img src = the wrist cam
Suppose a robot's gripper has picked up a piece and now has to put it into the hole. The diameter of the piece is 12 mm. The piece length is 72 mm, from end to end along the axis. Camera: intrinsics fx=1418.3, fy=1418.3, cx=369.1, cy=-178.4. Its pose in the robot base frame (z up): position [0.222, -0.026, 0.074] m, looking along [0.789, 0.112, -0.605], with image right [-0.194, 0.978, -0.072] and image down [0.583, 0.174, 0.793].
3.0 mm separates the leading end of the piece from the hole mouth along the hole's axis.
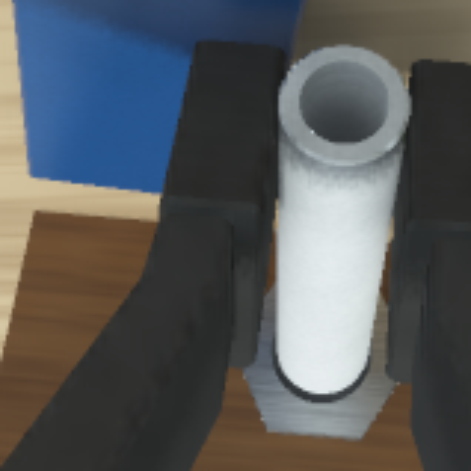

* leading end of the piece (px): (323, 346)
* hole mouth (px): (321, 350)
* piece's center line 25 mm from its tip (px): (328, 280)
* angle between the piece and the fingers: 71°
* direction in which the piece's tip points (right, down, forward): [-0.05, 0.60, 0.80]
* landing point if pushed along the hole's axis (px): (322, 353)
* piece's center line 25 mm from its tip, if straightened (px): (329, 280)
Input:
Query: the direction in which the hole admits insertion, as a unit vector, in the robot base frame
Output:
[0.99, 0.14, 0.00]
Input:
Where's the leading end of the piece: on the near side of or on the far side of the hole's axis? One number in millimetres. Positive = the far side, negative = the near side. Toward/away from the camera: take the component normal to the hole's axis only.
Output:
0
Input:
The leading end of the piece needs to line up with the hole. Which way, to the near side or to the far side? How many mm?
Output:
0 mm
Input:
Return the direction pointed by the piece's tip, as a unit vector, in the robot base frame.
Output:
[0.99, 0.14, 0.00]
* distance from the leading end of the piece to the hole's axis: 0 mm
